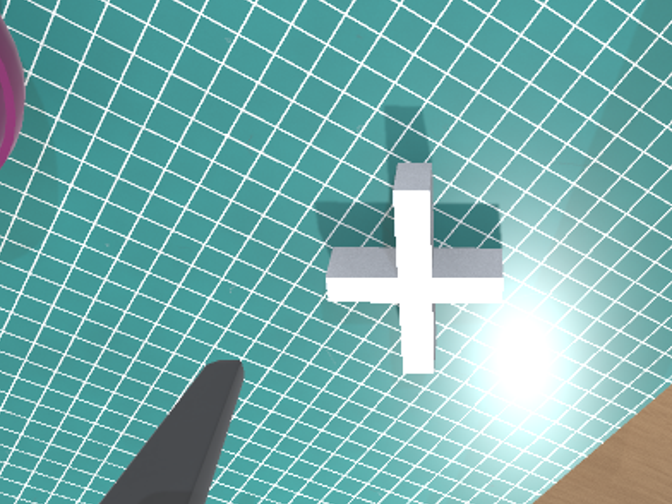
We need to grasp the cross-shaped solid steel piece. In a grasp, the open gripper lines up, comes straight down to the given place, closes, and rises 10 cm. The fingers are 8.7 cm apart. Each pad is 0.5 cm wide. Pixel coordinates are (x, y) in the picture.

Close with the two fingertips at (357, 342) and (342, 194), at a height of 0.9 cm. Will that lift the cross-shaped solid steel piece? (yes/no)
yes
